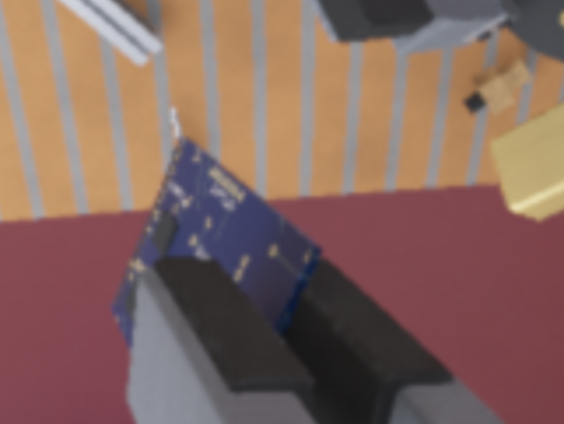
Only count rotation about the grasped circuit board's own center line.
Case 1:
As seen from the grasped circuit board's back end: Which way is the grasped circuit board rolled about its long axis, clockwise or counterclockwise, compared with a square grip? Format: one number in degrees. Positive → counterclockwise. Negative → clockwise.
-18

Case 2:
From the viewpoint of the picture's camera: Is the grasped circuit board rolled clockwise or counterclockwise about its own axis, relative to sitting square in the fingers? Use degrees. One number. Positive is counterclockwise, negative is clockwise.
-18

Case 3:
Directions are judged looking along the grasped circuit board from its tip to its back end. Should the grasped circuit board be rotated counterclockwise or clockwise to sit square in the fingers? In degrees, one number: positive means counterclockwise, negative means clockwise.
-18

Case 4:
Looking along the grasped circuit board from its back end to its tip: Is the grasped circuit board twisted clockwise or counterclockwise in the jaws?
Clockwise
